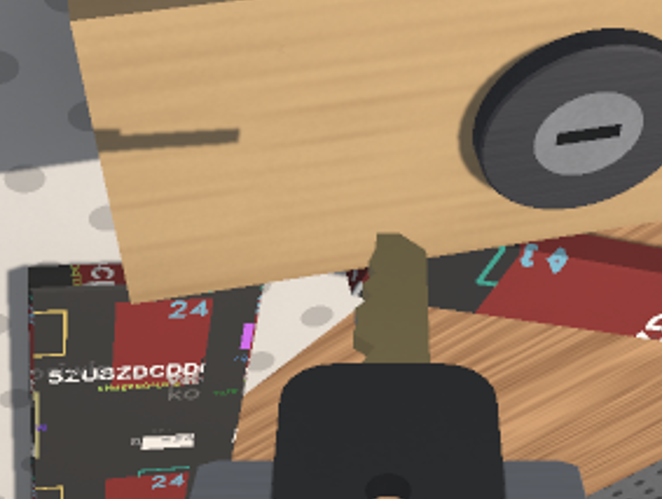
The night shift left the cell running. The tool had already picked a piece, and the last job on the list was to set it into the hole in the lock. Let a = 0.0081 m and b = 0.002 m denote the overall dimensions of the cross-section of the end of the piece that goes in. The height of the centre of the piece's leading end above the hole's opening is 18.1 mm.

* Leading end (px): (388, 240)
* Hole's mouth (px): (588, 134)
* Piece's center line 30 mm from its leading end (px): (388, 439)
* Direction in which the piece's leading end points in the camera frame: [0.00, -0.64, 0.77]
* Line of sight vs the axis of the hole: 49.2 degrees
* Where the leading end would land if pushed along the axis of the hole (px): (355, 125)
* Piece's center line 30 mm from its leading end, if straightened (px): (454, 474)

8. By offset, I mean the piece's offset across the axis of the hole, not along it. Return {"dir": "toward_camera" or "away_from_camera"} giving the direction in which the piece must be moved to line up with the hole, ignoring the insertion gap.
{"dir": "away_from_camera"}

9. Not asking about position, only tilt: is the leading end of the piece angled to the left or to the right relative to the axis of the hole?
Right

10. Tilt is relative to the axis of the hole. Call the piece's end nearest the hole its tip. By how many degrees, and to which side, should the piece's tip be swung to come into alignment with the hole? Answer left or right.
7.9 degrees, left

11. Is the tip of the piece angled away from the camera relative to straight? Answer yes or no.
yes

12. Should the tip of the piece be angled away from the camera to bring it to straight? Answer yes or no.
no
